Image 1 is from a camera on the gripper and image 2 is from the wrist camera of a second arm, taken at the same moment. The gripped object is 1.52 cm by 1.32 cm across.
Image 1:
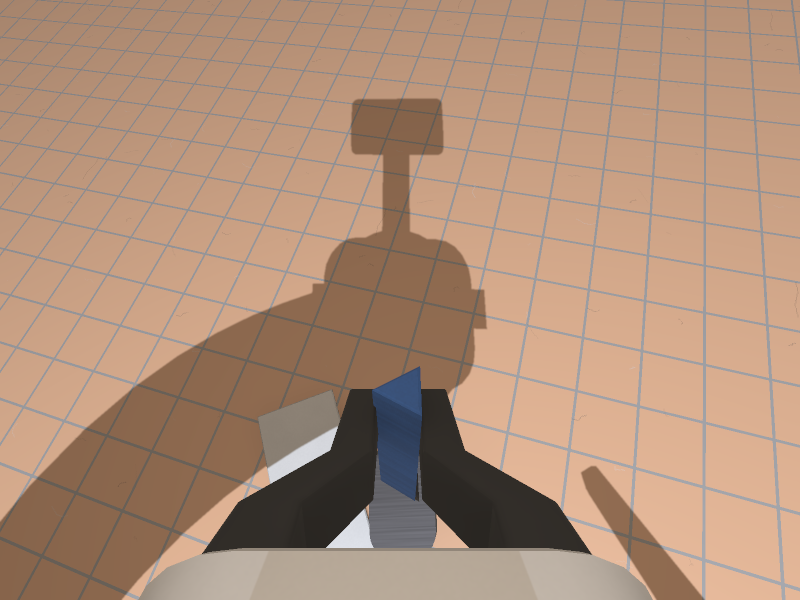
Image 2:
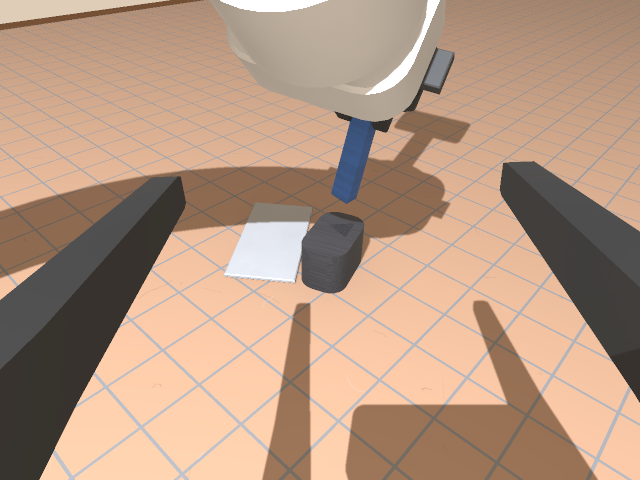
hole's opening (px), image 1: (407, 482)
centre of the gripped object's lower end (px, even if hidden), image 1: (403, 481)
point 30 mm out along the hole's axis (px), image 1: (400, 480)
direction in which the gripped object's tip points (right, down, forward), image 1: [0.00, 0.67, 0.74]
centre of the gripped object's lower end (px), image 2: (344, 199)
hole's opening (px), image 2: (342, 228)
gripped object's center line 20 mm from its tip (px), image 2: (353, 166)
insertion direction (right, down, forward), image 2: [-0.03, 0.82, 0.57]
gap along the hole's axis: 19.9 mm
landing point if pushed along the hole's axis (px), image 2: (342, 228)
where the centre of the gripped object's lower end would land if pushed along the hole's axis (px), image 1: (407, 482)
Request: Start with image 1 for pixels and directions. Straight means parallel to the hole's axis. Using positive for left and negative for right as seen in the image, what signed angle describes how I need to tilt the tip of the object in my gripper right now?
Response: -6°
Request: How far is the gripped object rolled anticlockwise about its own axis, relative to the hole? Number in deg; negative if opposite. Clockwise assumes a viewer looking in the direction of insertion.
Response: -1
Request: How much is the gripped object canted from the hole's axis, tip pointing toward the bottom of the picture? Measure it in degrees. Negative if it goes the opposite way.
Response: +17
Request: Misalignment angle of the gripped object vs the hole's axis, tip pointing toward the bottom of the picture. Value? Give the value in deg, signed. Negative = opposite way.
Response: +17
